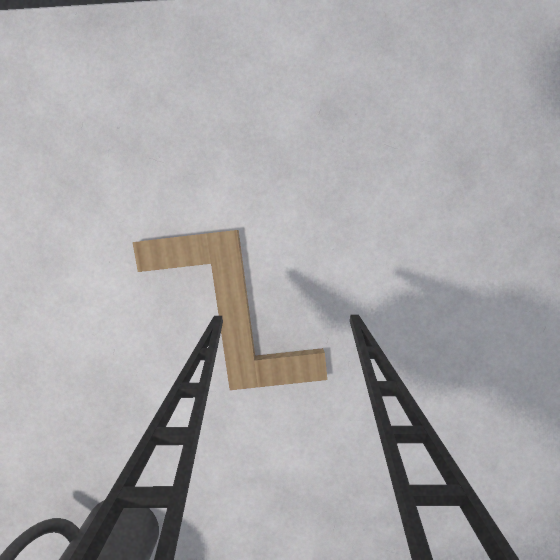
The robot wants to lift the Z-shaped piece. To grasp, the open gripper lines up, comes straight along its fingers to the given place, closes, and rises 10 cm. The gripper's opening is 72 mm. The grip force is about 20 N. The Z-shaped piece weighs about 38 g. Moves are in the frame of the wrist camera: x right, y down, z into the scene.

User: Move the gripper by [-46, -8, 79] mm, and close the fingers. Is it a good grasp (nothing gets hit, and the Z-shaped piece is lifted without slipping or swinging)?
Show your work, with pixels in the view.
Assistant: Open fingertips: [182, 297] and [271, 296]
Their height above the table: 6 mm
Way in: clear.
The fingers overlap it by 6 mm from their tips.
Width at the pads: 24 mm
Once gripped, the pads press on it about 5° from head-on.
Weight: about 38 g
Center of mass: [234, 311]
The pads can hold that.
Answer: Yes
